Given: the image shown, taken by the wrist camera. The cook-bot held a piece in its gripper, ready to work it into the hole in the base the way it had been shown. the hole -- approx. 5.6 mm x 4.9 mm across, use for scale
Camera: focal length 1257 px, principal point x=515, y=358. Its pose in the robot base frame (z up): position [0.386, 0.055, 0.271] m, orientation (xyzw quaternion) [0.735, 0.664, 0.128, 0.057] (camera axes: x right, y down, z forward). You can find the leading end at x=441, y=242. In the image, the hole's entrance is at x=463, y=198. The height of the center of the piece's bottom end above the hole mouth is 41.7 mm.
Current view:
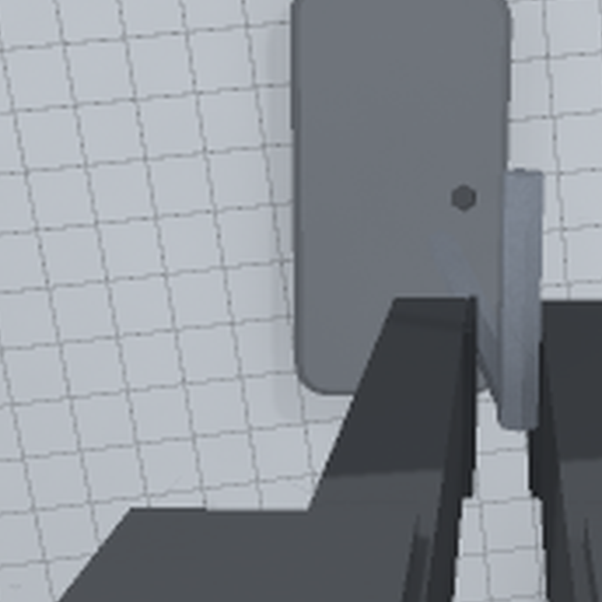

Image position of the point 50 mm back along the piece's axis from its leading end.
x=482, y=328
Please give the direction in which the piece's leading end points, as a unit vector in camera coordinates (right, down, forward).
[-0.17, -0.33, 0.93]
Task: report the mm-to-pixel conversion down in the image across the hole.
4.8
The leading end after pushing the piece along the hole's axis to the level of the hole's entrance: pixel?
x=430, y=209
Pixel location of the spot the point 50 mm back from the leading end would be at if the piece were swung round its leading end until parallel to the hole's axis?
x=460, y=301
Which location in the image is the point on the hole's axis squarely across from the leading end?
x=480, y=229
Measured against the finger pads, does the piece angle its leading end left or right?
Left
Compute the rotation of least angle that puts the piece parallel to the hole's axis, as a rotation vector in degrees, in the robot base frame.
[3, -5, 0]
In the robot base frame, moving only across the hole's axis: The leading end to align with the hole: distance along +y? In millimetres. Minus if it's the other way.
7.2
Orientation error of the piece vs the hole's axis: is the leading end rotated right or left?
Left
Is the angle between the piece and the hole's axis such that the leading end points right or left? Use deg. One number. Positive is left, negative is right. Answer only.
3
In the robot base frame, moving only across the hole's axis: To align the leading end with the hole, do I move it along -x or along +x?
-x
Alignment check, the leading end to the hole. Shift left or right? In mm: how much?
Right, 7.0 mm
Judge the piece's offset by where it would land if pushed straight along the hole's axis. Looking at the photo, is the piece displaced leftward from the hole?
Yes
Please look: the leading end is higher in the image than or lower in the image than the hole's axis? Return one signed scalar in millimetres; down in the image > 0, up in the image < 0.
2.3
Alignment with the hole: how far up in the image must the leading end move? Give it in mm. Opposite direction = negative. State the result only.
2.3
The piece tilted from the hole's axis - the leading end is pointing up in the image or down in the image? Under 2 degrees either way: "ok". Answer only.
Up
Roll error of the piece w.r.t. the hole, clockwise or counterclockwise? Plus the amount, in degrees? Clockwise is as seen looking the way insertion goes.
Can't tell exactly from this view: somewhere between 14 degrees clockwise and 20 degrees counterclockwise. A closer look or another angle would help.
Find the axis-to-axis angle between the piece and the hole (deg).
6 degrees
